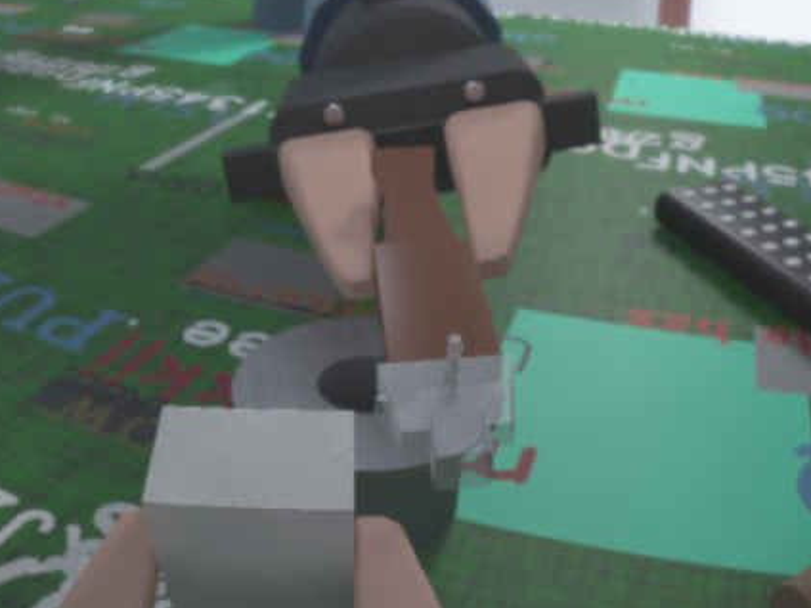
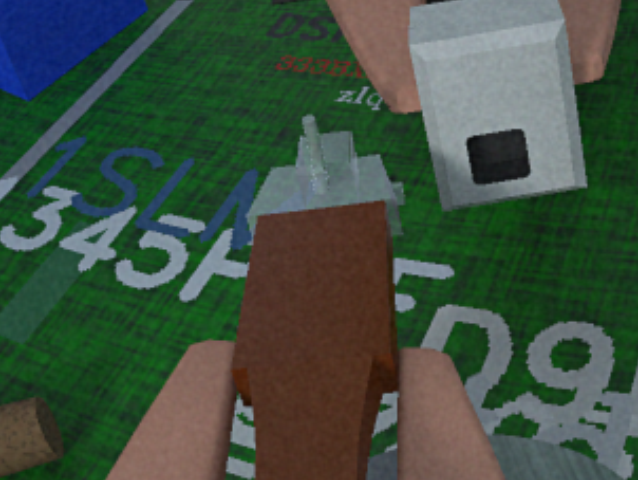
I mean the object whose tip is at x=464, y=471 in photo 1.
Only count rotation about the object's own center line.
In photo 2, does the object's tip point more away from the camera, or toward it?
away
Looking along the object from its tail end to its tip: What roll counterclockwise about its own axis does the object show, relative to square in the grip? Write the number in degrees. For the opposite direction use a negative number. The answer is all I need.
+9
